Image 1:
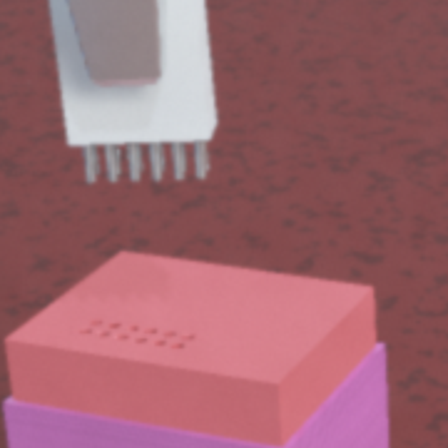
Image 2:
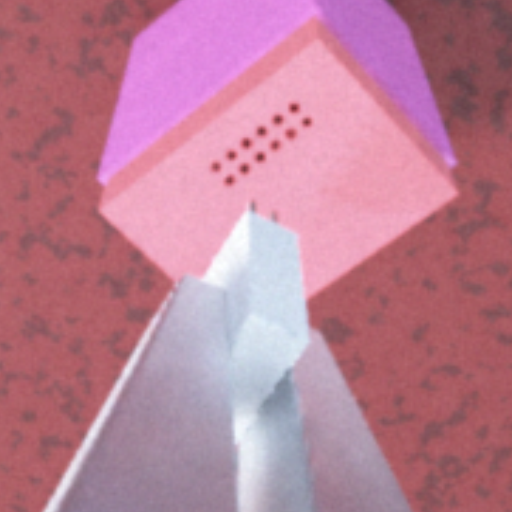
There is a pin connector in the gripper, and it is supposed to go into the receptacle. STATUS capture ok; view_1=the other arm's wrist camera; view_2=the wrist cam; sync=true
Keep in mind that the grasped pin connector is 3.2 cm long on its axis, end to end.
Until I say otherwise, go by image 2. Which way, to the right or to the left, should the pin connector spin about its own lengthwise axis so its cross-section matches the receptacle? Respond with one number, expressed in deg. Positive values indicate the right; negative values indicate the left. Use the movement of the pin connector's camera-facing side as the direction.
20
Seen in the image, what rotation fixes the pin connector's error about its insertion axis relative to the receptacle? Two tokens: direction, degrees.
clockwise 20
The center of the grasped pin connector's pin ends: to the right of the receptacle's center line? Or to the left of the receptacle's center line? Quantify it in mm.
4.2 mm left
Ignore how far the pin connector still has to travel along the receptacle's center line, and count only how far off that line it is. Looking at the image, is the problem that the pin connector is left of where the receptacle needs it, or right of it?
It's left of it.
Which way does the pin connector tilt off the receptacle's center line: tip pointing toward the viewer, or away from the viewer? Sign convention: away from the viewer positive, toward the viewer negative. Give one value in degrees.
1
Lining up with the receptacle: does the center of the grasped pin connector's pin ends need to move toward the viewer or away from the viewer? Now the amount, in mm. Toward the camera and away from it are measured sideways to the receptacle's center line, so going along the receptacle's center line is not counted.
3.3 mm toward
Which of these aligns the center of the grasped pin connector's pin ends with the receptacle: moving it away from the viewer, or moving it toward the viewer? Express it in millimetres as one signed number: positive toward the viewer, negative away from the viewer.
3.3
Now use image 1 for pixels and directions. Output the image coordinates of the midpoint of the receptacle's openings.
(136, 333)
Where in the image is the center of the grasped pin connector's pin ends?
(148, 175)
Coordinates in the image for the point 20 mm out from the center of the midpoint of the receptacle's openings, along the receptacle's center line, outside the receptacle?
(125, 223)
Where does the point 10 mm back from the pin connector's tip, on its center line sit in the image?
(141, 115)
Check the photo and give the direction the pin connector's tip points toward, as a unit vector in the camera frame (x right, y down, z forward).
[0.04, 0.90, 0.43]
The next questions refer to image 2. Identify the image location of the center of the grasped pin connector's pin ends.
(234, 254)
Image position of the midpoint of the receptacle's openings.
(261, 145)
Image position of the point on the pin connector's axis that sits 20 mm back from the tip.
(235, 335)
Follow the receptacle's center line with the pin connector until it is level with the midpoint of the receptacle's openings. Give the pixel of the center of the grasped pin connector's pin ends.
(237, 161)
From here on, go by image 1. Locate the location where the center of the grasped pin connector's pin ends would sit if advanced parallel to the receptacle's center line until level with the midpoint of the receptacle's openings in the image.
(163, 338)
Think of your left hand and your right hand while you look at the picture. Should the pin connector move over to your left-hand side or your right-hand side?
It should move over to the left-hand side.
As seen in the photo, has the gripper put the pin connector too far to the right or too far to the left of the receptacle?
It has put it too far to the right.
